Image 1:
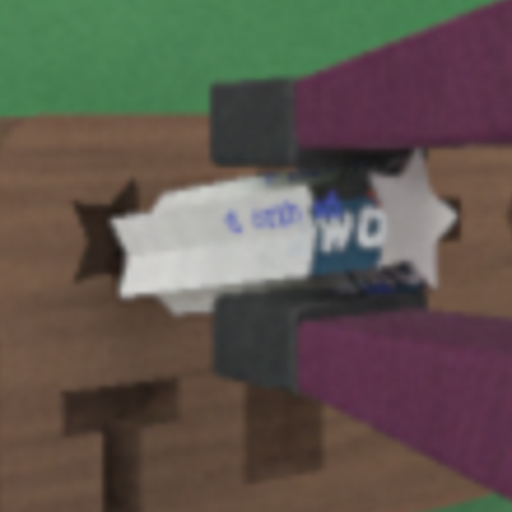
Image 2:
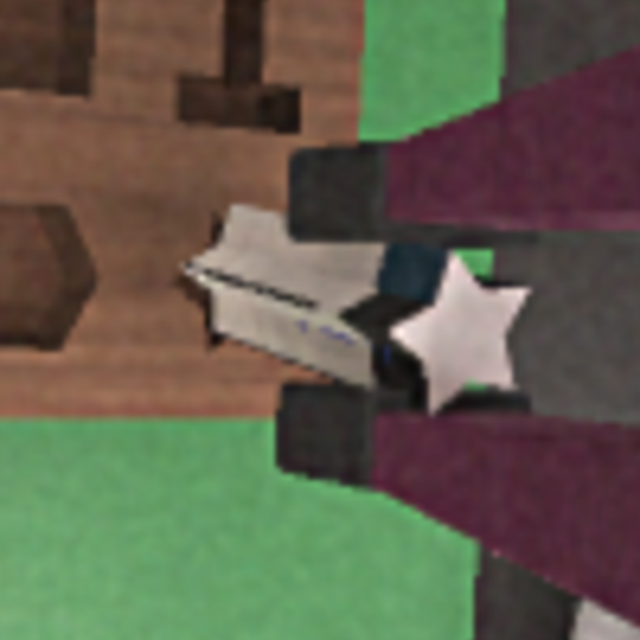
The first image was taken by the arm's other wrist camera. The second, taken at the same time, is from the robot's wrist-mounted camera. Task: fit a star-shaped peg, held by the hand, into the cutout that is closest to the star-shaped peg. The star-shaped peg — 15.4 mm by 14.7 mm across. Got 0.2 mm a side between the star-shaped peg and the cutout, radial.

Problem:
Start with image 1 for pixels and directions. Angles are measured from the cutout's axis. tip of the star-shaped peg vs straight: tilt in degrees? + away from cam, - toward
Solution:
-6°

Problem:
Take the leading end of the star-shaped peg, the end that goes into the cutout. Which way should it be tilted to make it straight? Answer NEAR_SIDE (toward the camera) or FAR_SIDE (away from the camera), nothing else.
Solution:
FAR_SIDE

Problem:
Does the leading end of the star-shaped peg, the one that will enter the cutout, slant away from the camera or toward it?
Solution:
toward

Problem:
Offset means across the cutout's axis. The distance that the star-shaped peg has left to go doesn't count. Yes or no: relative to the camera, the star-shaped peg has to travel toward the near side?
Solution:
Yes

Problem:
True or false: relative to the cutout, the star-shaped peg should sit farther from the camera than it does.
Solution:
False

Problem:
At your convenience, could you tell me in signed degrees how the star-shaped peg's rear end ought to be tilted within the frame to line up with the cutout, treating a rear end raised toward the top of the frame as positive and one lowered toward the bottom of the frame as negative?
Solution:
-9°

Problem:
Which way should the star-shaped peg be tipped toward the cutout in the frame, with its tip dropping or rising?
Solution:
rising

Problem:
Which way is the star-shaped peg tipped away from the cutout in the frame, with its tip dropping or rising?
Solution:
dropping

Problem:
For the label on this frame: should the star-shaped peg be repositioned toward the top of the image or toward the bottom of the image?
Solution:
Top

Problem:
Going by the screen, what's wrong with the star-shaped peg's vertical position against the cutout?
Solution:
It's low

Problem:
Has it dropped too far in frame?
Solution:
Yes
